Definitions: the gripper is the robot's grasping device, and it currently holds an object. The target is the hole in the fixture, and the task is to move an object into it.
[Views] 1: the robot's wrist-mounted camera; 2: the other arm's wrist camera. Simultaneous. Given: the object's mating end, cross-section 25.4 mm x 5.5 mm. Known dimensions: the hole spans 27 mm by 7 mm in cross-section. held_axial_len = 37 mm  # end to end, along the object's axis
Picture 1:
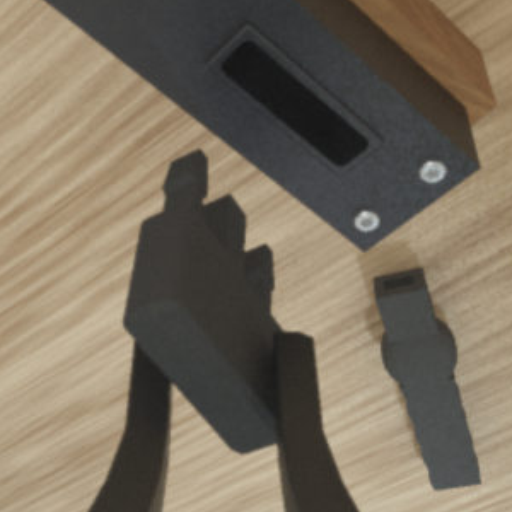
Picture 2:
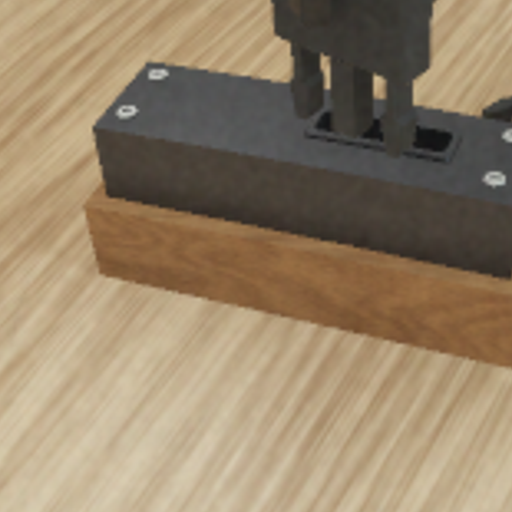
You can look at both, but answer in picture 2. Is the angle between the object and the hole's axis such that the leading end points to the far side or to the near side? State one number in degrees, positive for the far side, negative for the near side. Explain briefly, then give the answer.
If it were straight, the object would be seen about 54° from end-on
It's seen about 54° from end-on
Its rear end leans 54 - 54 = 0°
Final answer: 0
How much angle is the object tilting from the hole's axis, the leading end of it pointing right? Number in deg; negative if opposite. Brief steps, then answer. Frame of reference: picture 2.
Leading end at [353, 129]
20 mm back along its center line: [350, 34]
If it were straight, that would be at [350, 34]
The difference has a component of 0.0 px left
At about 5.94 px/mm, that's 0.0 / 5.94 = 0.0 mm
Its rear end leans asin(0.0 / 20) = 0° that way
Final answer: 0
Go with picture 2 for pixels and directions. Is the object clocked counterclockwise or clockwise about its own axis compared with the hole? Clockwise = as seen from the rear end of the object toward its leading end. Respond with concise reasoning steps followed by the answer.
Across its leading end, its midline runs from [304, 108] to [405, 151]
Matched to the hole, that would run from [294, 119] to [414, 140]
So it's rolled about 18° clockwise
Final answer: Clockwise
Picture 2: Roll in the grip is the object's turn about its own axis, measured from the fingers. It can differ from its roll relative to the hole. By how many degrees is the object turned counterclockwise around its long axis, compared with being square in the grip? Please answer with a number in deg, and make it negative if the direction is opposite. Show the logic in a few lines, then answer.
Across its leading end, its midline runs from [304, 108] to [405, 151]
Square in the fingers, that would run from [330, 96] to [378, 165]
So it's rolled about 31° counterclockwise
Final answer: 31
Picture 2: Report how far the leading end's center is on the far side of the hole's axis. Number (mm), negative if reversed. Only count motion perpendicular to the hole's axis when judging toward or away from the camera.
-14.8
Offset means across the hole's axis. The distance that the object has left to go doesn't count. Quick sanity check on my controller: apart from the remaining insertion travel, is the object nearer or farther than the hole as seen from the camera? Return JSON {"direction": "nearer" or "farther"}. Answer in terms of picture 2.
{"direction": "nearer"}
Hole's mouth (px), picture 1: [296, 106]
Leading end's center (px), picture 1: [223, 209]
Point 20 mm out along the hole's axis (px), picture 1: [297, 183]
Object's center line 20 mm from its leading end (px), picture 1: [215, 297]
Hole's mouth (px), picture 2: [383, 130]
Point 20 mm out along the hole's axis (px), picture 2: [381, 43]
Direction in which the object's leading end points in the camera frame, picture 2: [-0.02, 0.67, 0.74]
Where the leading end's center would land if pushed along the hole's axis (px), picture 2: [355, 178]
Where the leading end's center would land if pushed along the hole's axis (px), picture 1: [227, 166]
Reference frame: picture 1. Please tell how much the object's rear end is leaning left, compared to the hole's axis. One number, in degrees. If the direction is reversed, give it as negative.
0
